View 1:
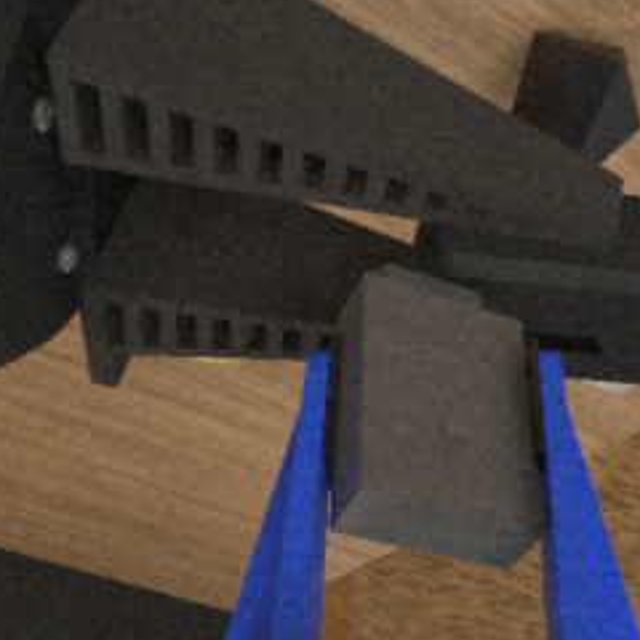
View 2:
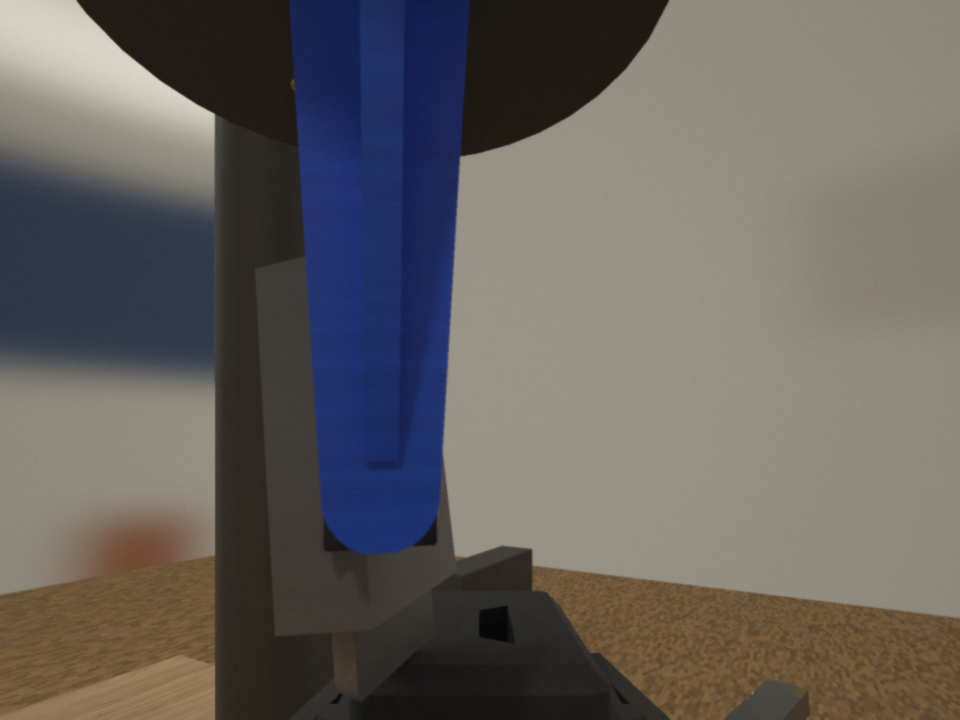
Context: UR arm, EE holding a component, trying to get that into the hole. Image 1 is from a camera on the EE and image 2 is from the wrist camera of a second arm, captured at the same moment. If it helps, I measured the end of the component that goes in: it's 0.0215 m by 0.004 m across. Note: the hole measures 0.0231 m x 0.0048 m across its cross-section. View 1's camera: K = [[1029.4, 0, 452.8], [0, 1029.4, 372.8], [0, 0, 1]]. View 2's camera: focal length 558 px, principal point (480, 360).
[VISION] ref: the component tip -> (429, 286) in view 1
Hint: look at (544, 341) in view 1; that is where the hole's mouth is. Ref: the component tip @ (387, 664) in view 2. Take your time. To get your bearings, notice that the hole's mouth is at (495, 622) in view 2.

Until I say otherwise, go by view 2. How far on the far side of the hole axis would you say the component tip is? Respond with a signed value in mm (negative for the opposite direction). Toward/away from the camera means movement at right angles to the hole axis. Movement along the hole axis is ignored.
-21.5
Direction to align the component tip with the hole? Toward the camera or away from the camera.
Away
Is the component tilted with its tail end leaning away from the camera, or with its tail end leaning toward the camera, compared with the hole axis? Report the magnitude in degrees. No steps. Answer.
Toward, 1 degree
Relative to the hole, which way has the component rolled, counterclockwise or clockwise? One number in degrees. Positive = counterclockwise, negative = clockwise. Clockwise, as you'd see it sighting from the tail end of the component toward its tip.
-15
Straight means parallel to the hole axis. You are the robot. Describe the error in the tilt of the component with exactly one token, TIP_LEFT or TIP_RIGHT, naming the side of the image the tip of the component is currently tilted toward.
TIP_RIGHT
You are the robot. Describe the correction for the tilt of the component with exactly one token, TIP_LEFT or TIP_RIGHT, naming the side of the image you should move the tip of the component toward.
TIP_LEFT
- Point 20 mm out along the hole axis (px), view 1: (554, 444)
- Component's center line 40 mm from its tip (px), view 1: (437, 501)
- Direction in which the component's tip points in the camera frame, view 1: [-0.04, -0.76, 0.65]
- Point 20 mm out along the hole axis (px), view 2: (494, 487)
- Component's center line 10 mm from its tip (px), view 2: (379, 571)
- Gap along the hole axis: 0.7 mm
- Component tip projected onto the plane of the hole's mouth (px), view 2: (387, 670)
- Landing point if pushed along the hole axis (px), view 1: (429, 282)
